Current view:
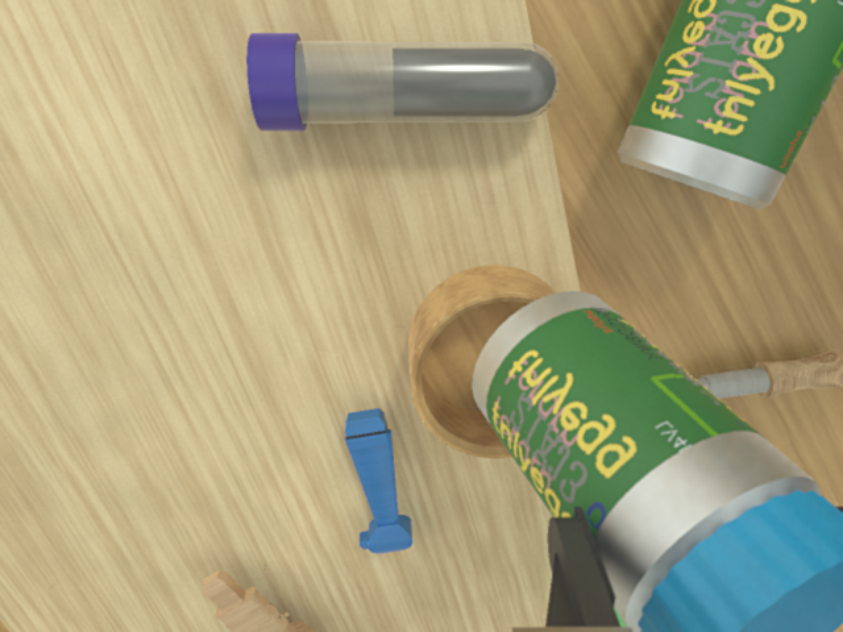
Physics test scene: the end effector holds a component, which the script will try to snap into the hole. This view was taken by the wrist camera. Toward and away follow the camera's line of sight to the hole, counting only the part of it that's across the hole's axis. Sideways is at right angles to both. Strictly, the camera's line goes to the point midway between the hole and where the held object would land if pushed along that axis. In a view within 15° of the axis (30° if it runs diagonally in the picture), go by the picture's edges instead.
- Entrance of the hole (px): x=504, y=380
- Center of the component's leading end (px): x=541, y=356
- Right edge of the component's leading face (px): x=602, y=318
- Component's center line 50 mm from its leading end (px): x=672, y=502
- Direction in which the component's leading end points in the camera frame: [-0.37, -0.53, 0.76]
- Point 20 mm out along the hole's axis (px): x=517, y=415
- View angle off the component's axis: 51°
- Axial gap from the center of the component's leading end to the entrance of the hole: 18.1 mm
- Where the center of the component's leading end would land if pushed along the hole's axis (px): x=526, y=330
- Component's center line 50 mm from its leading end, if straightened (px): x=605, y=472

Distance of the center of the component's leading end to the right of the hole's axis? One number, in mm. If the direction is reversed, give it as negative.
12.4

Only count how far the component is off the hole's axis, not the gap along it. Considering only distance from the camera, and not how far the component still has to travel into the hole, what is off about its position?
It is too close to the camera

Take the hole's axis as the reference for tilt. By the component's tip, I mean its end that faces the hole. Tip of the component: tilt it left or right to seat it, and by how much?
Right by 11°

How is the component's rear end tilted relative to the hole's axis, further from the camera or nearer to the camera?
Further
